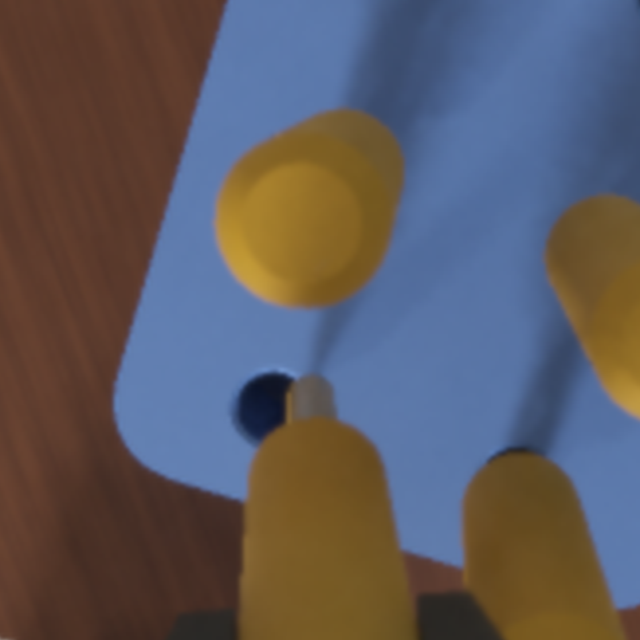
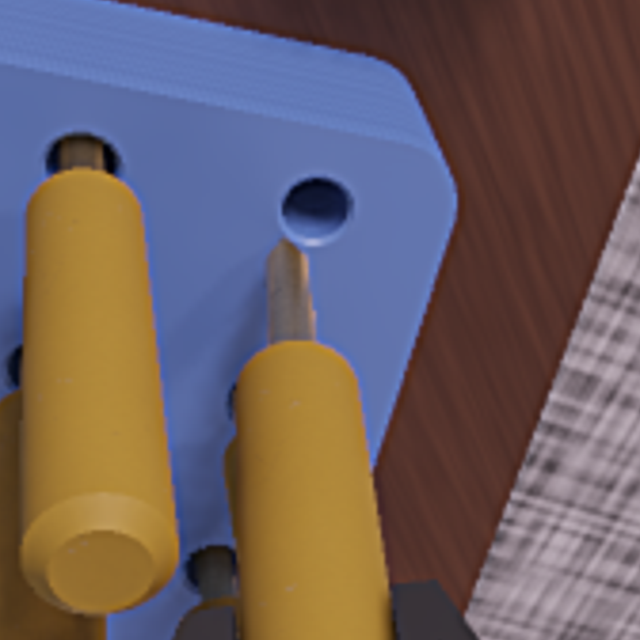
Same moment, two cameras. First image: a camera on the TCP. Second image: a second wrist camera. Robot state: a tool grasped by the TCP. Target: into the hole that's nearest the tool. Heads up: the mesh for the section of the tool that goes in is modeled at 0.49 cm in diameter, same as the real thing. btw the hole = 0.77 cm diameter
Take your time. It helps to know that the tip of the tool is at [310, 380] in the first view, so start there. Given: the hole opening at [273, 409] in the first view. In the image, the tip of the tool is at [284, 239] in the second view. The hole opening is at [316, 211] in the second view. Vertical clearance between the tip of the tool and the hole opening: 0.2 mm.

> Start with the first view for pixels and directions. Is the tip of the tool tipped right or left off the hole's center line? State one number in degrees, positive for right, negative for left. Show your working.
Tip at [310, 380]
50 mm back along its center line: [320, 529]
If it were straight, that would be at [270, 483]
The difference has a component of 48.9 px right
At about 12.65 px/mm, that's 48.9 / 12.65 = 3.9 mm
Its back end leans asin(3.9 / 50) = 4° that way, so its tip points left
Final answer: -4
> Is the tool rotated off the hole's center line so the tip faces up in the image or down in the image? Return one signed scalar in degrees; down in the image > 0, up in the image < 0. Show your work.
Tip at [310, 380]
50 mm back along its center line: [320, 529]
If it were straight, that would be at [270, 483]
The difference has a component of 47.1 px down in the image
At about 12.3 px/mm, that's 47.1 / 12.3 = 3.8 mm
Its back end leans asin(3.8 / 50) = 4° that way, so its tip points up in the image
Final answer: -4
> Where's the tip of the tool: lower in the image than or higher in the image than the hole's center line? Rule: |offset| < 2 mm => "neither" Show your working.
Tip at [310, 380], hole at [273, 409]
Gap along the axis ≈ 0.2 mm
Pushed straight in, it lands at [310, 379]
Its miss has a component of 29.0 px up in the image
Scale that way ≈ 9.45 px/mm
Offset = 29.0 / 9.45 = 3.1 mm
Final answer: Higher
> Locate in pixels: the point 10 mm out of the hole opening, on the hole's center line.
[264, 427]
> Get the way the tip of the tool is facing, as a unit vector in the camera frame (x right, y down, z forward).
[-0.11, -0.26, 0.96]
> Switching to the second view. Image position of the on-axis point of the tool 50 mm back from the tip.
[302, 462]
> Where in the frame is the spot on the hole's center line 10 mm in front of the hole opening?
[328, 252]
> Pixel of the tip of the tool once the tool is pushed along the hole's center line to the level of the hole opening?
[283, 238]
